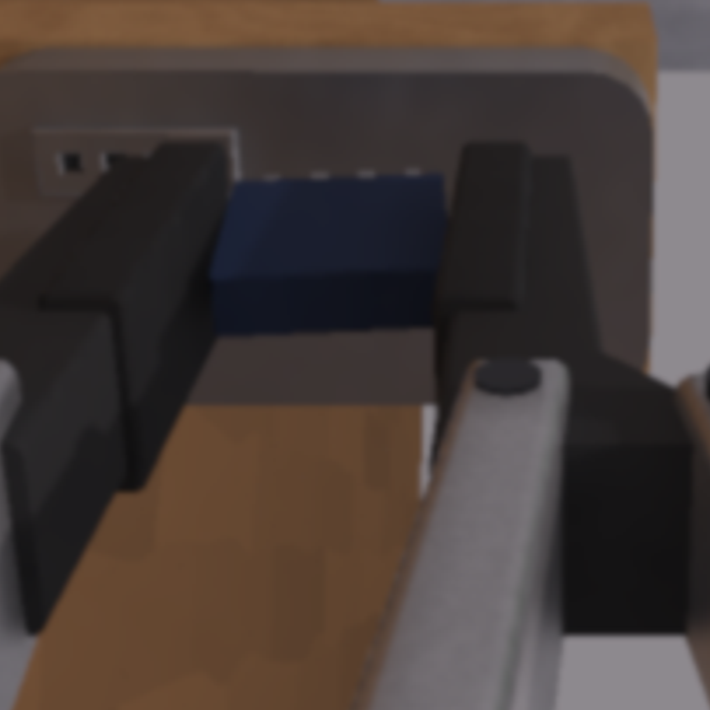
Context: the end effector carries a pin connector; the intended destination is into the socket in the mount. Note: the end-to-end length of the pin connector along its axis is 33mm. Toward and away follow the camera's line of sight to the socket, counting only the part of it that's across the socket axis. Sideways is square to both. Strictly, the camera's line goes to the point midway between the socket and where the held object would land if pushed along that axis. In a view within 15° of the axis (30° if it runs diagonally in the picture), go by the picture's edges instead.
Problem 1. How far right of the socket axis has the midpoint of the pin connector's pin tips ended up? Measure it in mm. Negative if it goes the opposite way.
20

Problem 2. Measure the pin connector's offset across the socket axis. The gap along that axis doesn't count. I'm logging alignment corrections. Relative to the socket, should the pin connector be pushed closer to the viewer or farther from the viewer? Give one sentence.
It should be pushed farther from the viewer.

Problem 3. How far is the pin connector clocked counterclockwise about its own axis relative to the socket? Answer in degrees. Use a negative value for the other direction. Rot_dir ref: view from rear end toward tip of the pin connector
0

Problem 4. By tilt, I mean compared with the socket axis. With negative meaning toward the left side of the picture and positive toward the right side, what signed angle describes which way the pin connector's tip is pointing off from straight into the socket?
-5°

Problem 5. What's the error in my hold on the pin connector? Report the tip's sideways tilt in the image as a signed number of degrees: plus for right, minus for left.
-5°
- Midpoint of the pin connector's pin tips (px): x=343, y=178
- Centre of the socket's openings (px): x=136, y=164
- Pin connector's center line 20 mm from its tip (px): x=337, y=248
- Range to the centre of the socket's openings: 18.6 cm
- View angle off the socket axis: 24 degrees
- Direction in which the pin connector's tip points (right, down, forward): [-0.10, -0.35, 0.93]

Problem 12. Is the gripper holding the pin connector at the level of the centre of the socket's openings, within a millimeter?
No
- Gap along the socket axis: 11 mm
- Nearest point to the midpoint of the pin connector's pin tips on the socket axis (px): x=109, y=197
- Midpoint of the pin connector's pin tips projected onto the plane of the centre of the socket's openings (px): x=355, y=146
